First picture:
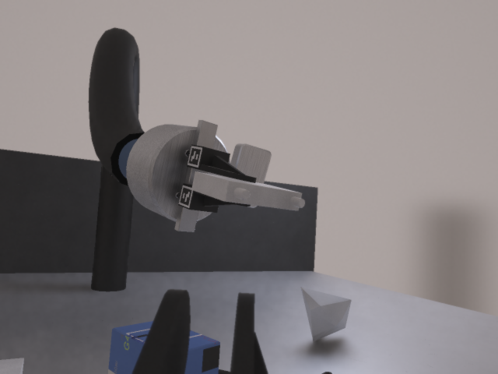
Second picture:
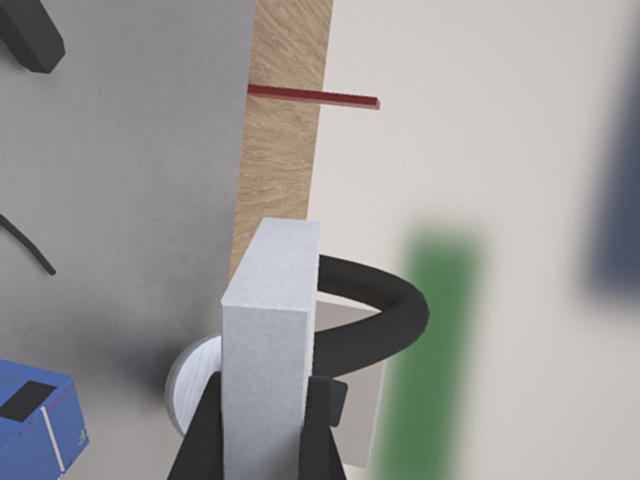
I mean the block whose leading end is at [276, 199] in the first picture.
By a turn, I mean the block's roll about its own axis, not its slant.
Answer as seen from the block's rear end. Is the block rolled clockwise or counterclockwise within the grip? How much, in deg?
Clockwise, 1°
